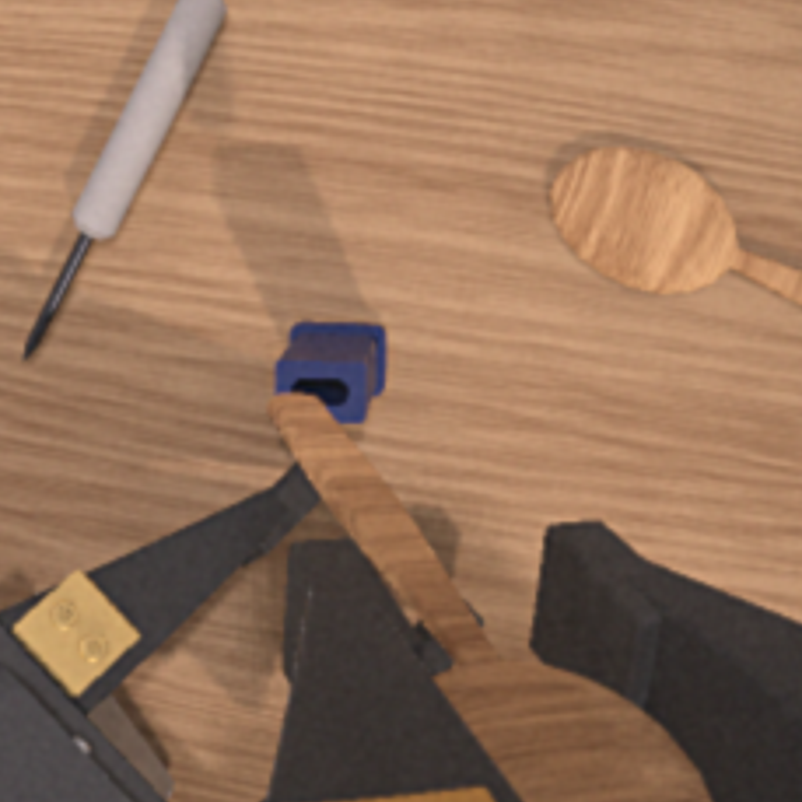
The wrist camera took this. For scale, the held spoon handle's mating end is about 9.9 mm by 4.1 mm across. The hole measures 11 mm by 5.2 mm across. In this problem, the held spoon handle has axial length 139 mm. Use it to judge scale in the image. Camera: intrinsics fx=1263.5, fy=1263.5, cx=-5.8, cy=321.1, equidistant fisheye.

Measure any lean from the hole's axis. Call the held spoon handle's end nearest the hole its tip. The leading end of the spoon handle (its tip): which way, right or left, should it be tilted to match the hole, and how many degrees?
Right, 20°
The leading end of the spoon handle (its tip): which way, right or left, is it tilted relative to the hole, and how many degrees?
Left, 20°
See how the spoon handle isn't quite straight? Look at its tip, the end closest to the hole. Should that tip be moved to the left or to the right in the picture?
Right
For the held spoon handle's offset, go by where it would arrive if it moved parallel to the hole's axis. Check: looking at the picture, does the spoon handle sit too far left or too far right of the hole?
Too far left
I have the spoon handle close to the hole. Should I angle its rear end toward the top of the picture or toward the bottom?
Top
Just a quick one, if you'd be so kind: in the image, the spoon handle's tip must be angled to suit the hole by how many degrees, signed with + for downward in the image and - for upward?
+5°
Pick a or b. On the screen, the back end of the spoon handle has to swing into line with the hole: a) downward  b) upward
b
